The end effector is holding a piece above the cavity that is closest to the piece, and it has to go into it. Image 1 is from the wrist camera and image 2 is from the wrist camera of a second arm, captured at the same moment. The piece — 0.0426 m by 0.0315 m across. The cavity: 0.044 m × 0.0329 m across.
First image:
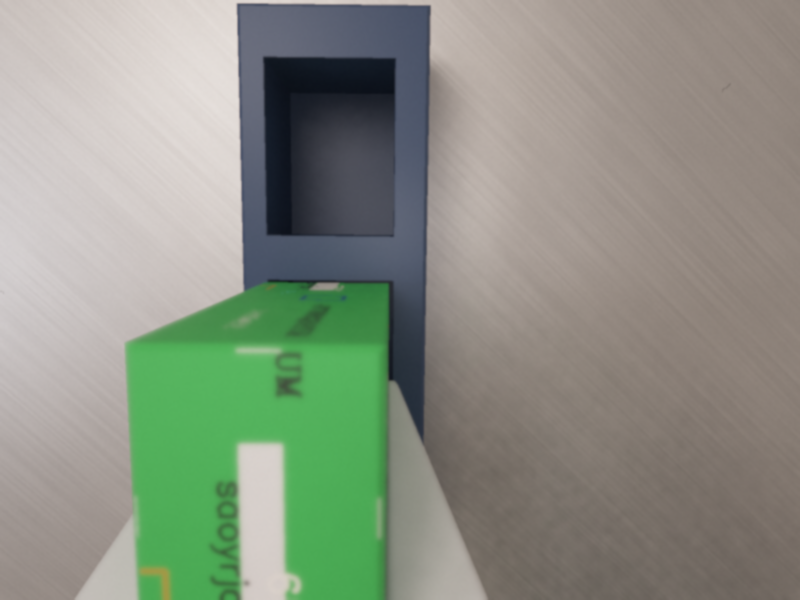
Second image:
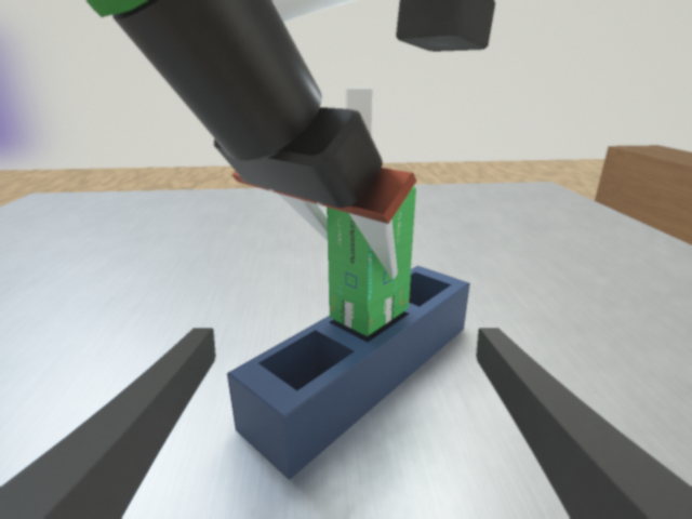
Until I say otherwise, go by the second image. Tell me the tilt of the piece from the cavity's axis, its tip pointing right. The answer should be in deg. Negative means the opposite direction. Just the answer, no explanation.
0
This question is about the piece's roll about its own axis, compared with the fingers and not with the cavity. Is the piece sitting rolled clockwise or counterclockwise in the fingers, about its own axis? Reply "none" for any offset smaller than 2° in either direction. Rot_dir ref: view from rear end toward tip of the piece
none
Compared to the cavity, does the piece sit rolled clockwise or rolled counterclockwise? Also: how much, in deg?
0°
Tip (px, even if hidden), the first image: [327, 364]
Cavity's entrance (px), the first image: [330, 363]
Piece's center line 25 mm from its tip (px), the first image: [315, 389]
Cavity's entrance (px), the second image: [369, 317]
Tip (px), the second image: [369, 313]
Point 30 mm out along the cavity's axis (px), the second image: [370, 276]
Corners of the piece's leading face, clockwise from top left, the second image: [331, 317], [371, 294], [406, 309], [366, 336]
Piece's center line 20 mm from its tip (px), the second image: [370, 286]
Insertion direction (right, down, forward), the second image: [0.00, 0.91, 0.41]
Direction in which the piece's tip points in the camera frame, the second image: [0.00, 0.91, 0.41]
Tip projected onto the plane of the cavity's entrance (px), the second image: [369, 317]
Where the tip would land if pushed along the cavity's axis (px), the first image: [328, 362]
